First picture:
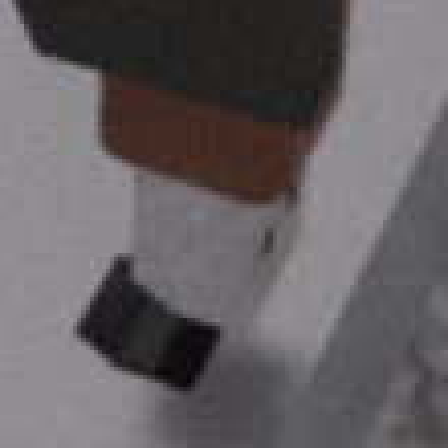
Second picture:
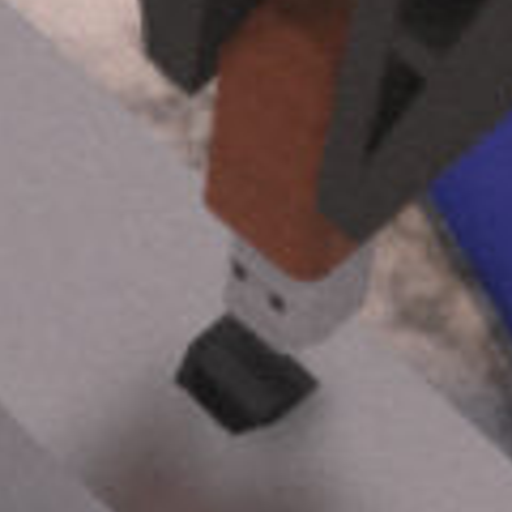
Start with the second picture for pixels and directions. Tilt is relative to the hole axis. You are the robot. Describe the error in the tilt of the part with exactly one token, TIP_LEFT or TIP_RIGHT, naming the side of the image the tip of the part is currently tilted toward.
TIP_RIGHT
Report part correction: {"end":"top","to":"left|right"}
{"end":"top","to":"right"}
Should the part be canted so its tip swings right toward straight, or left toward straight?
Left
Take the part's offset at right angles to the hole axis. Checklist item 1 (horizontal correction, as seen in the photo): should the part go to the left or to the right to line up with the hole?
Left
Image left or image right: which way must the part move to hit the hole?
Image left
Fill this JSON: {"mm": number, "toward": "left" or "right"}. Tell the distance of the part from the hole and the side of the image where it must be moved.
{"mm": 2, "toward": "left"}
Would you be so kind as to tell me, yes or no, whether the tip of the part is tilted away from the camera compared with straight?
No
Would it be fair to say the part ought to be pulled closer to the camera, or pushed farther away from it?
pulled
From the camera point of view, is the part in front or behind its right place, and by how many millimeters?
Behind, 3 mm
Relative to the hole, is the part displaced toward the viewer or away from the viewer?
Away from the viewer
